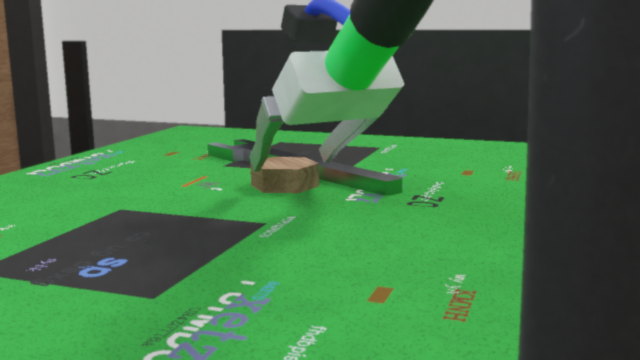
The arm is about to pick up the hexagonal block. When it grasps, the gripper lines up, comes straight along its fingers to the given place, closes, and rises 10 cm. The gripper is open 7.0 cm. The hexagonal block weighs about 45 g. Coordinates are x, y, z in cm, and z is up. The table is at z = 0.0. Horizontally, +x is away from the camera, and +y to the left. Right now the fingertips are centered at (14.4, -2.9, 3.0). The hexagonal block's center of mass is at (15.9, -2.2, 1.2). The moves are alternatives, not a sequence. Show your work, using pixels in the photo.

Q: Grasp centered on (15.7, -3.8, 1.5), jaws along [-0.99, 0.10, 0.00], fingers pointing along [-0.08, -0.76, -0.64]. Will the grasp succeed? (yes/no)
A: Open fingertips: (295, 179) and (304, 164)
Their height above the table: 1.5 cm
Way in: clear.
The fingers overlap it by 2.4 cm from their tips.
Width at the pads: 6.0 cm
Once gripped, the pads press on it head-on.
Weight: about 45 g
Center of mass: (284, 174)
The pads can hold that.
Answer: yes

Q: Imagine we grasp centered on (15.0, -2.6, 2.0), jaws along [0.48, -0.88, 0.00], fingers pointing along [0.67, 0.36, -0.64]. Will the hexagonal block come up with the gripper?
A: Open fingertips: (255, 172) and (318, 165)
Their height above the table: 2.0 cm
Way in: clear.
The fingers overlap it by 1.7 cm from their tips.
Width at the pads: 6.0 cm
Once gripped, the pads press on it head-on.
Weight: about 45 g
Center of mass: (284, 174)
The pads can hold that.
Answer: Yes.

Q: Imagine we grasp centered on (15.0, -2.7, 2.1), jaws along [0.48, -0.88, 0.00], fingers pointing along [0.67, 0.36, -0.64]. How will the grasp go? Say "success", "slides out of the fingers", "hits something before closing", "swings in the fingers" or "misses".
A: Open fingertips: (256, 171) and (319, 163)
Their height above the table: 2.1 cm
Way in: clear.
The fingers overlap it by 1.5 cm from their tips.
Width at the pads: 5.9 cm
Once gripped, the pads press on it head-on.
Weight: about 45 g
Center of mass: (284, 174)
The pads can hold that.
Answer: success

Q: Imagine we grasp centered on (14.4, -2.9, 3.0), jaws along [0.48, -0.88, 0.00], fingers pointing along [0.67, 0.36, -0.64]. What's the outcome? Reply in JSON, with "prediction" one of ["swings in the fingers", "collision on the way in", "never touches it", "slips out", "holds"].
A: Open fingertips: (257, 163) and (321, 156)
Their height above the table: 3.0 cm
Way in: clear.
The fingers overlap it by 0.1 cm from their tips.
They meet a corner or a slope.
That's too steep for friction to hold.
Answer: {"prediction": "slips out"}

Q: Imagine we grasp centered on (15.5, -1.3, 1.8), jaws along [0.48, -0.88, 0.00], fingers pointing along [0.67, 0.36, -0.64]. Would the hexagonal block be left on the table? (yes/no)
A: Open fingertips: (242, 173) and (306, 165)
Their height above the table: 1.8 cm
Way in: a finger hits the hexagonal block at (318, 163).
Answer: yes
